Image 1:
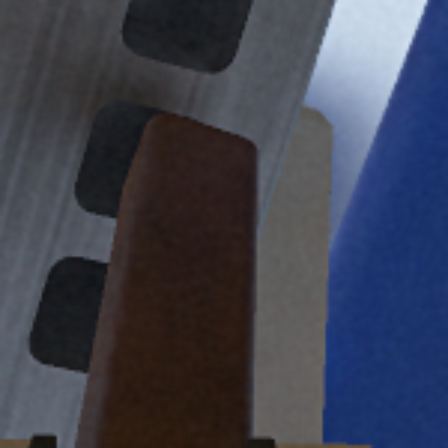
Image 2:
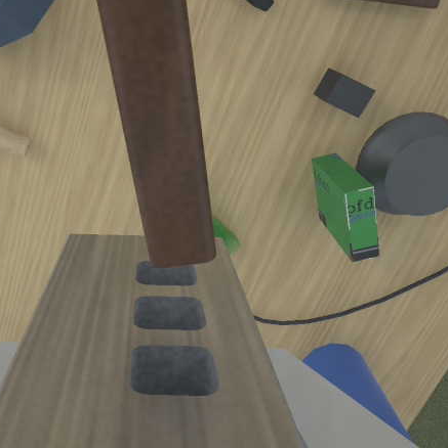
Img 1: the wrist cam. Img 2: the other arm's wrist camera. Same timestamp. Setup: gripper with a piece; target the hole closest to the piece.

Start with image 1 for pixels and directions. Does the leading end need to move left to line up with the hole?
yes
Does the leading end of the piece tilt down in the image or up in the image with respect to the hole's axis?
up
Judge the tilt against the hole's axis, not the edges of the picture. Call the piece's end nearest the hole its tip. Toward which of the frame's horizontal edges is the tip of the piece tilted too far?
Toward the top edge
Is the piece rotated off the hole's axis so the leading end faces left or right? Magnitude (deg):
15° right
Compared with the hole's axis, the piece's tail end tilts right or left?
left
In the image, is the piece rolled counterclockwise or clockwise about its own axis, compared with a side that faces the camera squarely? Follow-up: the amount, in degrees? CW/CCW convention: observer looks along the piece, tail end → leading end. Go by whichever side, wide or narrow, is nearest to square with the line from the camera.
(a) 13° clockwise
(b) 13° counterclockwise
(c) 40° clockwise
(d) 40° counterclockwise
a
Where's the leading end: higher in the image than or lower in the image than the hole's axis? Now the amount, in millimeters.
2.3 mm higher
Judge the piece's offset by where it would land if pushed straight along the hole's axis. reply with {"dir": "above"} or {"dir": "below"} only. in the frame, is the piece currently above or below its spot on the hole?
{"dir": "above"}
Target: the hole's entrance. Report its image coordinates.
(141,165)
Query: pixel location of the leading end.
(190,172)
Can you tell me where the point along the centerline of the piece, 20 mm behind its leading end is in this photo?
(179,277)
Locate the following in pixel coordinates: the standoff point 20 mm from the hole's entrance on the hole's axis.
(179,224)
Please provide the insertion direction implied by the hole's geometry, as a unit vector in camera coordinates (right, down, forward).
[-0.20, -0.23, 0.95]
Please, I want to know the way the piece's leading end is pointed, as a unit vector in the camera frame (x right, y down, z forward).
[0.06, -0.41, 0.91]
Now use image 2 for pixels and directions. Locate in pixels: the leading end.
(182,247)
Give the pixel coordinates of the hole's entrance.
(168,312)
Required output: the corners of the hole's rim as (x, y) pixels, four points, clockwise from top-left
(134,295), (201,297), (207,330), (132,328)
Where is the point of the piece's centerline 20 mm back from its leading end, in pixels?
(165,147)
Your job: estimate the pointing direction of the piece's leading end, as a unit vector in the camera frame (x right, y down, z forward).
[0.16, 0.84, 0.52]
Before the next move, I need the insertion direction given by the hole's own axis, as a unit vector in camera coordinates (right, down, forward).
[-0.02, 0.95, 0.30]
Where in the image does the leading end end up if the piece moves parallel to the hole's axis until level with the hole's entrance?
(179,304)
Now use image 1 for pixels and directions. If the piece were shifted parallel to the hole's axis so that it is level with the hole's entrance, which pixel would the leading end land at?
(168,142)
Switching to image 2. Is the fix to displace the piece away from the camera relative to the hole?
No
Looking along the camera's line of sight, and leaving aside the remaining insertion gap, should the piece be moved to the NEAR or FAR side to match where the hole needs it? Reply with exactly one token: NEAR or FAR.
NEAR
